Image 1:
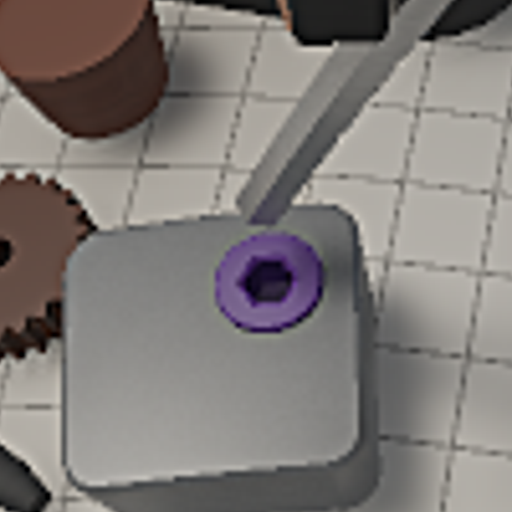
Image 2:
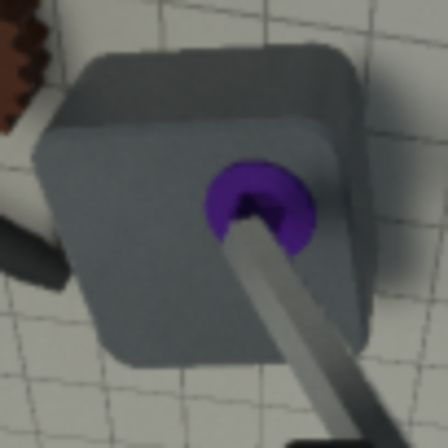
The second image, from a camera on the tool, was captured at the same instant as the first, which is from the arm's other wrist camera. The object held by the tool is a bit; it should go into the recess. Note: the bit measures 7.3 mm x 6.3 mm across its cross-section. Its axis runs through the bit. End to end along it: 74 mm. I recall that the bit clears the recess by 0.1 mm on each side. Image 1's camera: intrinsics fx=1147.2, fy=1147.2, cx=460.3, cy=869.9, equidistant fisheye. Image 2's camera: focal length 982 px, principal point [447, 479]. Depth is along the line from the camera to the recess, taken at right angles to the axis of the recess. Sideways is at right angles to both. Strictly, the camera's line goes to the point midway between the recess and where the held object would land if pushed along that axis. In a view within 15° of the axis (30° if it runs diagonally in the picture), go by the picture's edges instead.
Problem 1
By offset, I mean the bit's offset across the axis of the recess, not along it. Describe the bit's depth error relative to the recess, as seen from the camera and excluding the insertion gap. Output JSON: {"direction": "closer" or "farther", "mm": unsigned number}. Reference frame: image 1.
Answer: {"direction": "farther", "mm": 4.2}
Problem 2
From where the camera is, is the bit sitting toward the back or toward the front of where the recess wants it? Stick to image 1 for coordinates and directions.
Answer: back
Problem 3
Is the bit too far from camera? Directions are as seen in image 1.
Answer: Yes
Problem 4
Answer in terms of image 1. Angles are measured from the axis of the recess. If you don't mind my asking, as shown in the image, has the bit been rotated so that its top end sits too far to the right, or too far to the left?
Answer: Its top end sits 24° too far to the right.
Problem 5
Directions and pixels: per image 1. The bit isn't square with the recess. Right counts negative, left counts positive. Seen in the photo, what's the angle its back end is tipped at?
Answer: -24°
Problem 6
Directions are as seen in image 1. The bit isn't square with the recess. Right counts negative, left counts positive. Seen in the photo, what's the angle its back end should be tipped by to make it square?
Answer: 24°
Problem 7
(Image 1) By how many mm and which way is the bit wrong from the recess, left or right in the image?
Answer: 2.8 mm right
